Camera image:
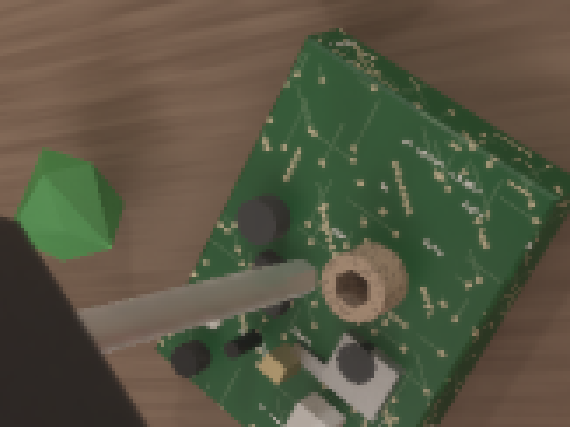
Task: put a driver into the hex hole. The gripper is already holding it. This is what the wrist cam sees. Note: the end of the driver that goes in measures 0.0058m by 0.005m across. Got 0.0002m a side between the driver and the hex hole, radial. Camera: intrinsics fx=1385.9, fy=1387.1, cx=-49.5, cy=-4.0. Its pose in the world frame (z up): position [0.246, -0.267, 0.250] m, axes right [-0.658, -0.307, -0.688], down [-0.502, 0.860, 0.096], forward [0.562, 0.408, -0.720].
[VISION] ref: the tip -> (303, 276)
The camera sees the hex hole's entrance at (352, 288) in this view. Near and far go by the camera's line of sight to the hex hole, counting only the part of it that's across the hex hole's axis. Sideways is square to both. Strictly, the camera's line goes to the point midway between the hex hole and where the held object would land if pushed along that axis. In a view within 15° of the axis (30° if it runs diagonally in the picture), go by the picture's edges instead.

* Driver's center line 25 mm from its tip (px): (218, 298)
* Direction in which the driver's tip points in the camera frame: [0.67, 0.02, 0.74]
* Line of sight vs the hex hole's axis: 32 degrees
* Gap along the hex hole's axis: 4.4 mm
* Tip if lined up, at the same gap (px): (338, 295)
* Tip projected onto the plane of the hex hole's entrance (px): (317, 269)
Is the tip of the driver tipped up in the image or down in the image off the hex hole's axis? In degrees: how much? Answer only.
5 degrees down
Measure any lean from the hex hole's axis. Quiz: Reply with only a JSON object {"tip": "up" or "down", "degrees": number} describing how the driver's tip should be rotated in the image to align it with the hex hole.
{"tip": "up", "degrees": 5}
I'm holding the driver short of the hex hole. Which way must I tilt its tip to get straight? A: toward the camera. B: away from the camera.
A
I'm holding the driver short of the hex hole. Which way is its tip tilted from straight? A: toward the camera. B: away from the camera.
B
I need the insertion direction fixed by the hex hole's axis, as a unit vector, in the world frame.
[0.00, 0.00, -1.00]
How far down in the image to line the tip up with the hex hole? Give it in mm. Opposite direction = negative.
4.9
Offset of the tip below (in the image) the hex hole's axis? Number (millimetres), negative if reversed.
-4.9
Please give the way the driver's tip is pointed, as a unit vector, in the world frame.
[-0.04, 0.12, -0.99]
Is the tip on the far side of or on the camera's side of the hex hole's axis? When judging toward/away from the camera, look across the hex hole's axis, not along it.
Far side
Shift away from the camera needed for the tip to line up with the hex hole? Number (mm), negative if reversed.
-4.0
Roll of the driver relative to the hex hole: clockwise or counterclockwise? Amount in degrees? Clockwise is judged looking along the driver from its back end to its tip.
2 degrees counterclockwise
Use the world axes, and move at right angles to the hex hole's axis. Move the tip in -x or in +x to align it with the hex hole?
-x
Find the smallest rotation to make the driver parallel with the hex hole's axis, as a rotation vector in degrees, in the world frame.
[-7, -2, 0]
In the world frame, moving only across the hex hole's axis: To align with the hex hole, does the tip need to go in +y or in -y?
-y
